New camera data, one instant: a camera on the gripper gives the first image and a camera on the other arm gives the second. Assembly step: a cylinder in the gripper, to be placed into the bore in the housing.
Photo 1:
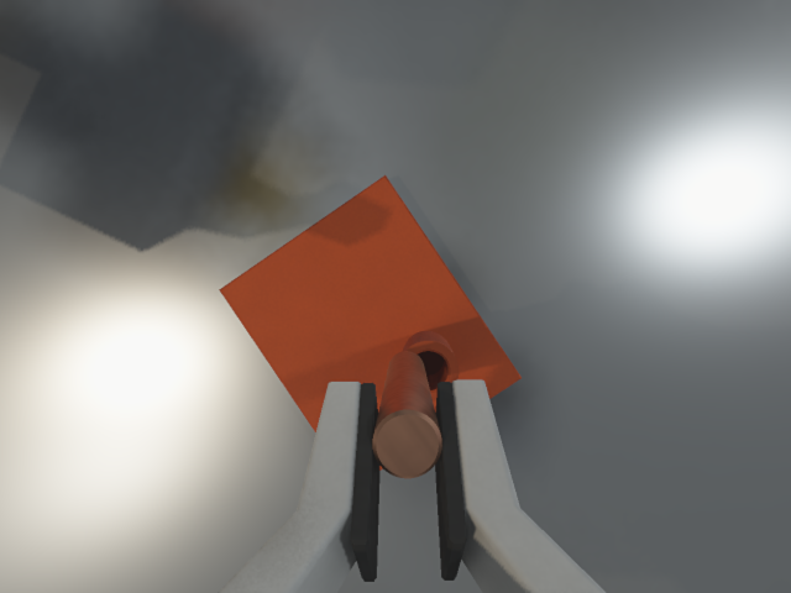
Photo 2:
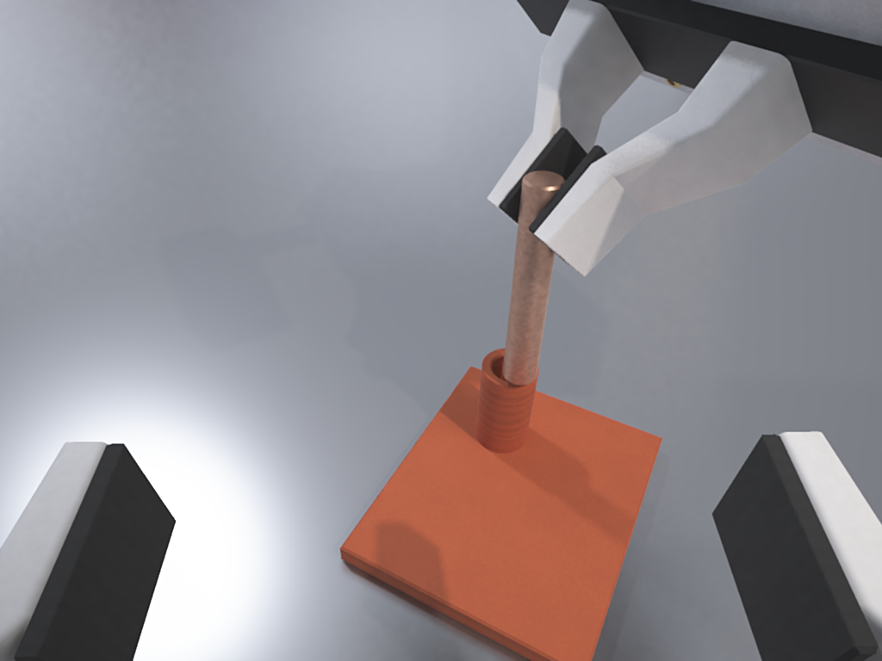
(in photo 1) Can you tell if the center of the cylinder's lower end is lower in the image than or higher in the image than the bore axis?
higher
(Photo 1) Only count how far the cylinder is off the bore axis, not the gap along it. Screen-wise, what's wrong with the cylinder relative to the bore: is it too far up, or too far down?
It's too far up on the screen.
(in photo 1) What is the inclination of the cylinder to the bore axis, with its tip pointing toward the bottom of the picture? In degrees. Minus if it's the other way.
0
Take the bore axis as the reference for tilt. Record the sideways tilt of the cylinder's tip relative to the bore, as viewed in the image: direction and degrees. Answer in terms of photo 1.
Left, 2°
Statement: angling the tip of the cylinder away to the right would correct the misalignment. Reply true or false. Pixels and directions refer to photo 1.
true
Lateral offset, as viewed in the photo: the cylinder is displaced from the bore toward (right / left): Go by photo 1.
Left
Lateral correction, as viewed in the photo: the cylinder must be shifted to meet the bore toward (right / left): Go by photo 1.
Right
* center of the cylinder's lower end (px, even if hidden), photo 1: [406, 368]
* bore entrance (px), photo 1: [428, 371]
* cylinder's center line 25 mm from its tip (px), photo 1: [406, 390]
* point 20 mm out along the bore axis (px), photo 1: [429, 387]
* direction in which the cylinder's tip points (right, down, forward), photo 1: [0.00, -0.03, 1.00]
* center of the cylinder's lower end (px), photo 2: [519, 374]
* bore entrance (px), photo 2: [510, 367]
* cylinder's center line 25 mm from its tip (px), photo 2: [528, 300]
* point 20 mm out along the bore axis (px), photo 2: [518, 311]
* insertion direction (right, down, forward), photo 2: [-0.03, 0.76, 0.64]
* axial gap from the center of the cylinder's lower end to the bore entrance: 2.5 mm
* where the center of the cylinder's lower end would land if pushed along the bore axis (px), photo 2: [518, 381]
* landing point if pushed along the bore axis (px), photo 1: [406, 366]
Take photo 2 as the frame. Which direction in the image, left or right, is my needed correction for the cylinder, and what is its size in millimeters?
Left, 2.8 mm
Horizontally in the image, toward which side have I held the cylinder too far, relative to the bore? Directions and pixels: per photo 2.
The right.
